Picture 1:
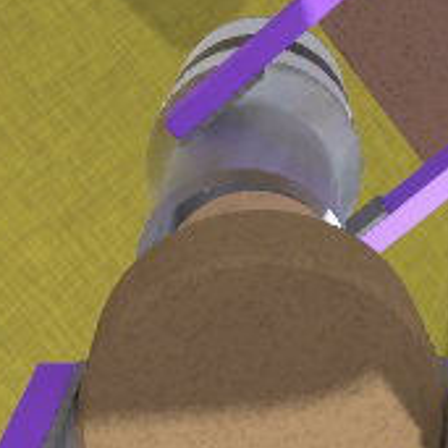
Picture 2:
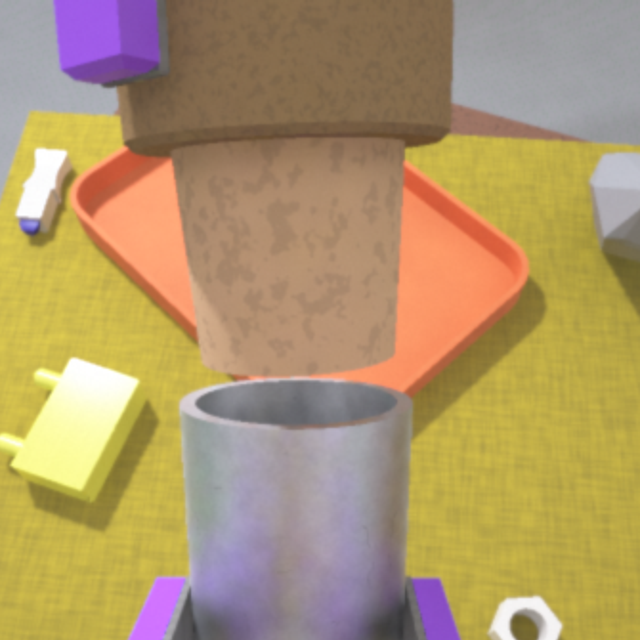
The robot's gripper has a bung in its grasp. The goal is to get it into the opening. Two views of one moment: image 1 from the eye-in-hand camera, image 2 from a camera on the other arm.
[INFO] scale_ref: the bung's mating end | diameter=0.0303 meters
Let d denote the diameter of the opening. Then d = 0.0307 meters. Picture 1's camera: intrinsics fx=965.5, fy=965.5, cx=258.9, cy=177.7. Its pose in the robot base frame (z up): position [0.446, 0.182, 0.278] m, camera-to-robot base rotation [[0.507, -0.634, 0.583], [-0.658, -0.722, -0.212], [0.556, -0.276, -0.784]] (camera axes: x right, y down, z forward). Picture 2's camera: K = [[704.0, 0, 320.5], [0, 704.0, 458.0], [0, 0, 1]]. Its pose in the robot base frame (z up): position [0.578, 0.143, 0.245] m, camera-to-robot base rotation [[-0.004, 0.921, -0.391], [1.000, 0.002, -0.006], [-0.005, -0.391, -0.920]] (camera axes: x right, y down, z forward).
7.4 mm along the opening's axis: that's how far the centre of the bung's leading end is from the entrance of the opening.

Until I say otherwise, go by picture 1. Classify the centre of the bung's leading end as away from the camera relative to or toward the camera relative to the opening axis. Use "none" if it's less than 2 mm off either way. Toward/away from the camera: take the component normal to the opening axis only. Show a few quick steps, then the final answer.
Picture 1: leading end at [253, 276], opening at [243, 271]
Picture 2: leading end at [298, 354], opening at [296, 399]
Let g be the gap along the axis, d the offset away from picture 1's camera, and s the offset to the right in picture 1
s ≈ 1.7 mm
In picture 1 it looks 0.6 mm out along the axis: 0.4 g + 0.92 d - 0.01 s = 0.6
In picture 2 it looks 6.6 mm out along the axis: 0.98 g + 0.16 d - 0.15 s = 6.6
Solving: g = 7.4 mm, d = -2.6 mm
So: Toward
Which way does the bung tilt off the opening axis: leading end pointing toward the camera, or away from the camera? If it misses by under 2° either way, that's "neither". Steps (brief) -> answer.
Leading end at [253, 276]
30 mm back along its center line: [260, 371]
If it were straight, that would be at [245, 371]
The difference has a component of 1.3 px toward the camera
At about 7.09 px/mm, that's 1.3 / 7.09 = 0.2 mm
Its rear end leans asin(0.2 / 30) = 0° that way
So: neither
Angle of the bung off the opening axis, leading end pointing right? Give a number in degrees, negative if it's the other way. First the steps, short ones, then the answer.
Leading end at [253, 276]
30 mm back along its center line: [260, 371]
If it were straight, that would be at [245, 371]
The difference has a component of 14.4 px right
At about 7.95 px/mm, that's 14.4 / 7.95 = 1.8 mm
Its rear end leans asin(1.8 / 30) = 3° that way, so its leading end points left
So: -3
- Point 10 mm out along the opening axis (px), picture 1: [240, 297]
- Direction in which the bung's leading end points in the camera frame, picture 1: [-0.04, -0.30, 0.95]
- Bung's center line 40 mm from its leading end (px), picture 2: [283, 41]
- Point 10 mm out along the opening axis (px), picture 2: [295, 333]
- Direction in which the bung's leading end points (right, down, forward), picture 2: [0.04, 0.94, 0.34]
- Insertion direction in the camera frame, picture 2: [0.00, 0.95, 0.30]
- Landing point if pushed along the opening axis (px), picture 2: [299, 403]
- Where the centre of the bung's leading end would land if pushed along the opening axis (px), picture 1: [254, 258]
